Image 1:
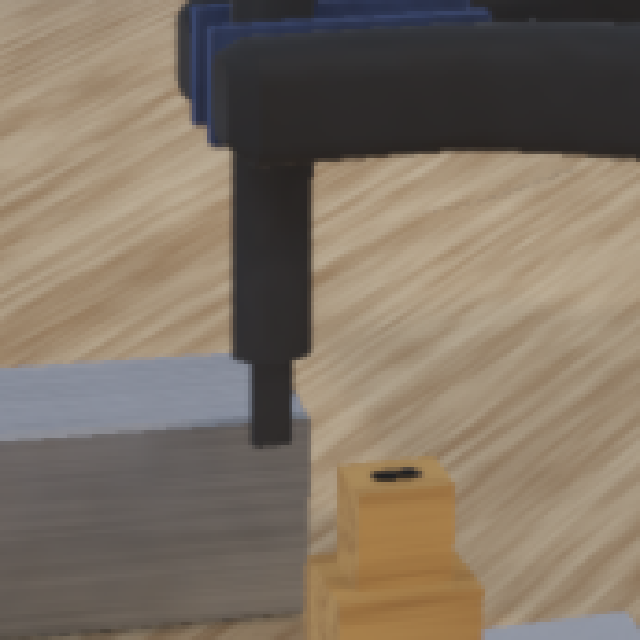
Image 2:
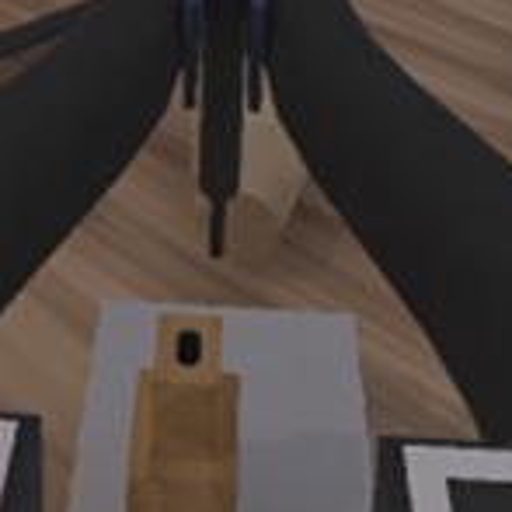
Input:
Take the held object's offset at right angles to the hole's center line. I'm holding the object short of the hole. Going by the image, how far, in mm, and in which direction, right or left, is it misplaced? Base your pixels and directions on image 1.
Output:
10.1 mm, left

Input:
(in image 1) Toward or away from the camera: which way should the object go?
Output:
Away from the camera
